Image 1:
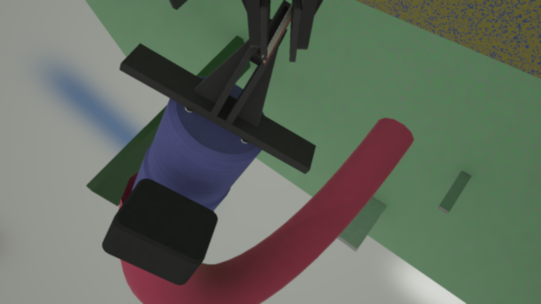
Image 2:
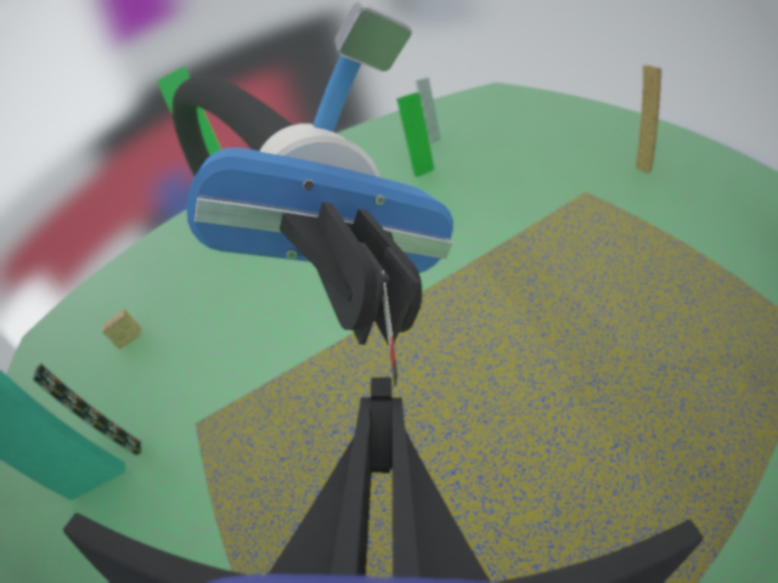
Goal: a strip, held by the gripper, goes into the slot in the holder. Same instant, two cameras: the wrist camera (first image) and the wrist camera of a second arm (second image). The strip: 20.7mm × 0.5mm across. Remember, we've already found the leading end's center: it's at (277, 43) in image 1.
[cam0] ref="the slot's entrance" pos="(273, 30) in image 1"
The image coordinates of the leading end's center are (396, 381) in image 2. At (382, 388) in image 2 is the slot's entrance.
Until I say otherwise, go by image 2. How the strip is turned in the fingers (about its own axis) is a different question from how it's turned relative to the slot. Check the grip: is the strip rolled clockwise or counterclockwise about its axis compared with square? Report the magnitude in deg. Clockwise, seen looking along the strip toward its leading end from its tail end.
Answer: clockwise, 27 degrees
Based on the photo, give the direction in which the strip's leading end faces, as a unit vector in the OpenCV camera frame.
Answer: [0.13, 0.90, -0.41]
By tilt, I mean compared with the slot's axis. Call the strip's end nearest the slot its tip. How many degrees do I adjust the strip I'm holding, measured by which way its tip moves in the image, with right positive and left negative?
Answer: -7°
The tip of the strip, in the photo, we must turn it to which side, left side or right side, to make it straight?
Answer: left
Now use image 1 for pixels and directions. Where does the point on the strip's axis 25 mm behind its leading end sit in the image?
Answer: (277, 31)
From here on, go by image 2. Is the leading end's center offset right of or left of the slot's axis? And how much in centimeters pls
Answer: right, 0.38 cm
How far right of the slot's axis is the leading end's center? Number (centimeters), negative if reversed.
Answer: 0.38
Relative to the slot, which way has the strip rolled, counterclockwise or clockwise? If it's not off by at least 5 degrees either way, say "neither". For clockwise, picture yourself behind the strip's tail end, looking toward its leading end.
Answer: neither
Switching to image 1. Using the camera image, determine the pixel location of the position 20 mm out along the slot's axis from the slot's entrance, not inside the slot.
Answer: (282, 19)
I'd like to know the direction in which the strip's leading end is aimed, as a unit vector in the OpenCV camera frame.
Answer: [0.02, -0.15, 0.99]
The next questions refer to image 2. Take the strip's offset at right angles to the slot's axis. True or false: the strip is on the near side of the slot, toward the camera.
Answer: True
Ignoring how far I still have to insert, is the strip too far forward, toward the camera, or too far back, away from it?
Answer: It's too far forward.
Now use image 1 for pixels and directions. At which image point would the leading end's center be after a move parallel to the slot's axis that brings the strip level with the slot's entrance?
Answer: (277, 43)
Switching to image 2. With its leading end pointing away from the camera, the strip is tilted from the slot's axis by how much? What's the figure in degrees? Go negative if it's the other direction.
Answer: 5
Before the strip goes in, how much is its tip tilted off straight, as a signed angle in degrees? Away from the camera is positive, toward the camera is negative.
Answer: +5°
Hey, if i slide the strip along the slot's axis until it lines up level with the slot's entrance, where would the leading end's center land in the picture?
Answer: (396, 384)
